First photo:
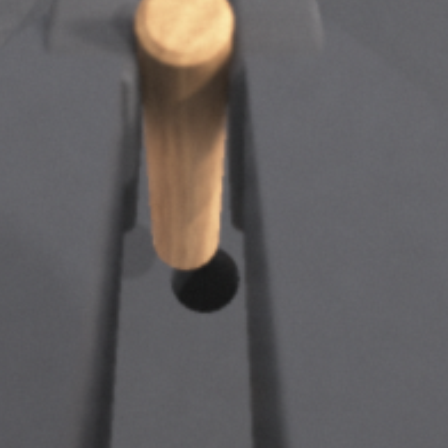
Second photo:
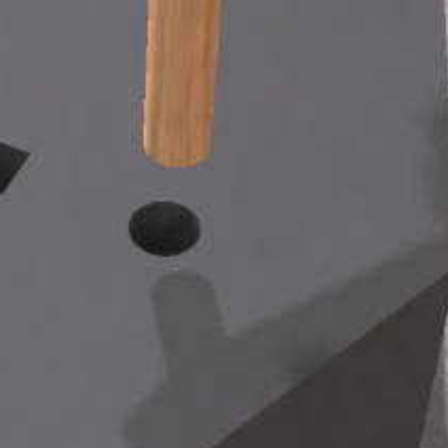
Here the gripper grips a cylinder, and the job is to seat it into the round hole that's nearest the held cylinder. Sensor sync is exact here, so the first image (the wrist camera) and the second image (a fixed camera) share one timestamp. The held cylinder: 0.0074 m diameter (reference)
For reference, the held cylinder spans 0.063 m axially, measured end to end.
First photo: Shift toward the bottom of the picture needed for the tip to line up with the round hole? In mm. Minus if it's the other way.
+0.6

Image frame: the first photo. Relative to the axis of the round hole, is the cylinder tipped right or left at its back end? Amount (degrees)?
0°

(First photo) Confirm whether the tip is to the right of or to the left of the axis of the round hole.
Left

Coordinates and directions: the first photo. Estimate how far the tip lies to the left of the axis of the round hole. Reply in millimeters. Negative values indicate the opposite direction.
+2.4

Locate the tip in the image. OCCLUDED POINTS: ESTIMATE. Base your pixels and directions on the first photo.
(185, 239)

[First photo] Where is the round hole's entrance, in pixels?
(205, 278)

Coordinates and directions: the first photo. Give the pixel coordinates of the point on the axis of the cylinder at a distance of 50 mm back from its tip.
(184, 79)

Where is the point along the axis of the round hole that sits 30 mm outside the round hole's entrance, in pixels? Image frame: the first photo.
(207, 209)

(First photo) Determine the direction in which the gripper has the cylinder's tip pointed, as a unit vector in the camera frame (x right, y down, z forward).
[-0.02, 0.42, 0.91]

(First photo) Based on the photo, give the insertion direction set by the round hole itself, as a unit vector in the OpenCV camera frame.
[-0.02, 0.42, 0.91]

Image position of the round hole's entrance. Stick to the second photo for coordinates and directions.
(164, 228)

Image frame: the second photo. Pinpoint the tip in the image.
(176, 148)

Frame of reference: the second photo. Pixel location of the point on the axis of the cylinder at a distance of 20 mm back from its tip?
(184, 15)

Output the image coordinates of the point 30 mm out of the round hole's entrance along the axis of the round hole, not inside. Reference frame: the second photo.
(174, 42)

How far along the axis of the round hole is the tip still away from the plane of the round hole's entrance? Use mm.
16.1 mm

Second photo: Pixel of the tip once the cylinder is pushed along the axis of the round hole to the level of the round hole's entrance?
(171, 243)

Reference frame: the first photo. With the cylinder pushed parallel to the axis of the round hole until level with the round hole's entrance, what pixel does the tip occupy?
(186, 274)
